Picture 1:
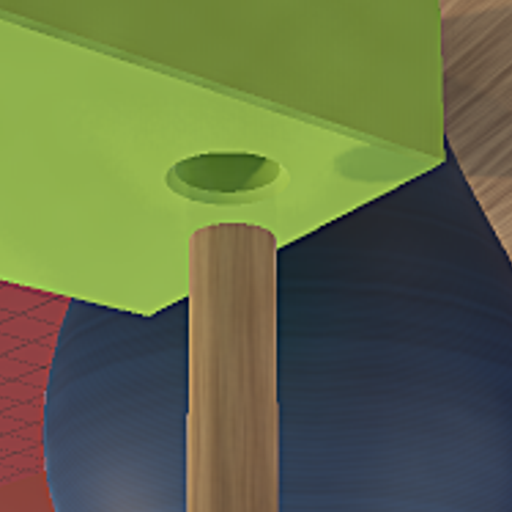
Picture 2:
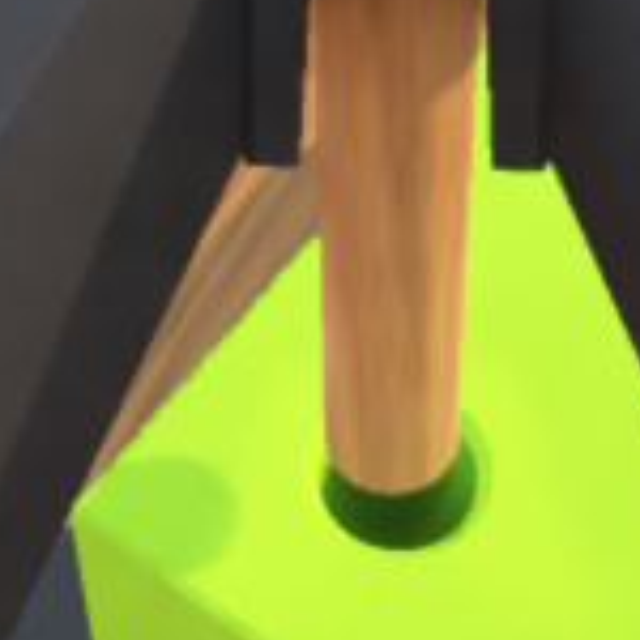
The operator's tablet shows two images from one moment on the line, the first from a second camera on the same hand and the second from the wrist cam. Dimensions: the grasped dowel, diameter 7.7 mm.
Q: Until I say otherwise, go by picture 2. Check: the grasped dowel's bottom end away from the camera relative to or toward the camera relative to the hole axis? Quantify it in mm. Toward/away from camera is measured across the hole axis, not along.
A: toward, 0.7 mm
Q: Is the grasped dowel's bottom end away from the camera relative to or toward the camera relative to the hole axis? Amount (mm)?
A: toward, 0.7 mm
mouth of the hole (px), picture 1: (227, 179)
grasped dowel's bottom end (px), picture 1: (232, 240)
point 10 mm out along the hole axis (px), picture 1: (227, 284)
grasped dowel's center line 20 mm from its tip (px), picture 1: (232, 457)
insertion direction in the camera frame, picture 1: [0.00, -0.97, 0.24]
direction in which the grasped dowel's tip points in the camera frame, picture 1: [0.00, -0.97, 0.24]
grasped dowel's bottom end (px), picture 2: (391, 432)
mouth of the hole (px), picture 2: (398, 470)
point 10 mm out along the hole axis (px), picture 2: (399, 390)
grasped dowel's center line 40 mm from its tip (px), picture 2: (396, 35)
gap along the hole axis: 6.1 mm
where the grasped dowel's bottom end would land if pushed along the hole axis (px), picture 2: (390, 480)
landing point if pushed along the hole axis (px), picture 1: (232, 176)
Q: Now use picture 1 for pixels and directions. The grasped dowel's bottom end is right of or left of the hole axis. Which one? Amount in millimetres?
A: right, 0.4 mm
